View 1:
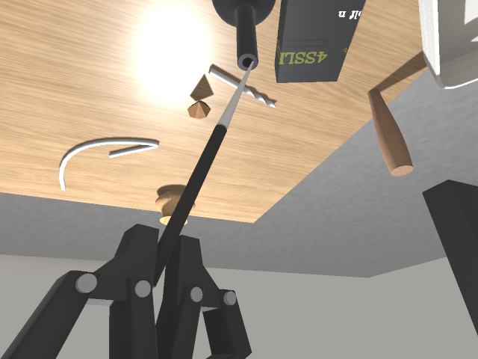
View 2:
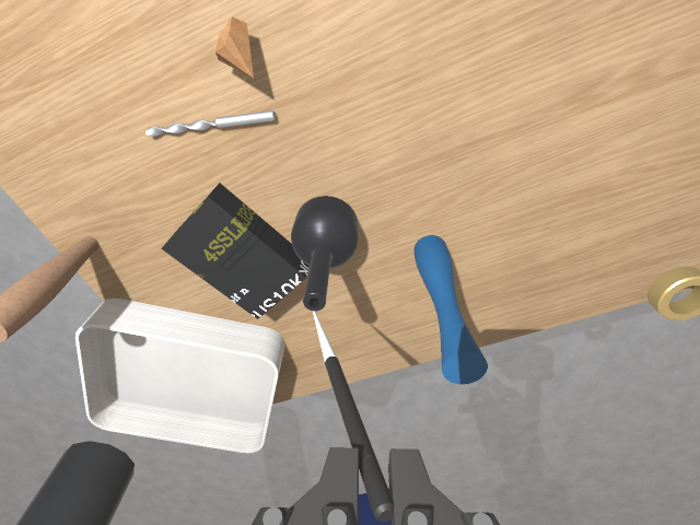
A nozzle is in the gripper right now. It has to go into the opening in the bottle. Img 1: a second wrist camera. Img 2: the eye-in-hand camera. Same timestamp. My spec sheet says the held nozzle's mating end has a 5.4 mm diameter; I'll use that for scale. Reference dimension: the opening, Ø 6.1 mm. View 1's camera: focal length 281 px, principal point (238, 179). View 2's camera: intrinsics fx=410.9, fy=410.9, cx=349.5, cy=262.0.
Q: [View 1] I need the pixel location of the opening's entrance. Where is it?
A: (247, 62)
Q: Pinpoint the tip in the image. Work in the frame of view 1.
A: (252, 62)
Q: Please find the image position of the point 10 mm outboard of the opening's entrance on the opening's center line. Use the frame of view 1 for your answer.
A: (248, 74)
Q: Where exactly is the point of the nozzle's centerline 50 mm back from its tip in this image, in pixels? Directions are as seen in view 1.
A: (220, 130)
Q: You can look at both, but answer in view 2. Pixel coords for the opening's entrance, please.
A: (314, 302)
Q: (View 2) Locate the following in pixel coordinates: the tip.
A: (313, 311)
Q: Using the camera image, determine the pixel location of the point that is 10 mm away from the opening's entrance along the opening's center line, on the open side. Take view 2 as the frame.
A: (312, 314)
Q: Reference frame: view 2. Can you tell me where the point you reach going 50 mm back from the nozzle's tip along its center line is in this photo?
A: (332, 363)
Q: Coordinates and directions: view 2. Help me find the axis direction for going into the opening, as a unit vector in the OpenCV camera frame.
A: [0.02, -0.52, 0.85]
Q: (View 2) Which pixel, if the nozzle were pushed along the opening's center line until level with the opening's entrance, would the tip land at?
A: (314, 308)
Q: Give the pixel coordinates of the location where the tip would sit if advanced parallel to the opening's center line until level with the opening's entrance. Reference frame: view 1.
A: (252, 58)
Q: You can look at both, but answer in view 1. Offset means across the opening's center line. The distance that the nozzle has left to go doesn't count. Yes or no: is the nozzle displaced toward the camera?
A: Yes
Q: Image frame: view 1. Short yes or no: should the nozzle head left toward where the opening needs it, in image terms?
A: Yes
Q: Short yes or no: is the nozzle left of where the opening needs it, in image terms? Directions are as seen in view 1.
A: No
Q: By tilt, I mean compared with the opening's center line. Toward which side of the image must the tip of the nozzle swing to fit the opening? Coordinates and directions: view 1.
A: Left
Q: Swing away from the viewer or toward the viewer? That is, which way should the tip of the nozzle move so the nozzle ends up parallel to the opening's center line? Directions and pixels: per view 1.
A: toward
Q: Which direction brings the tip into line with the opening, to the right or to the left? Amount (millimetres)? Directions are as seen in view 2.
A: left, 0.5 mm
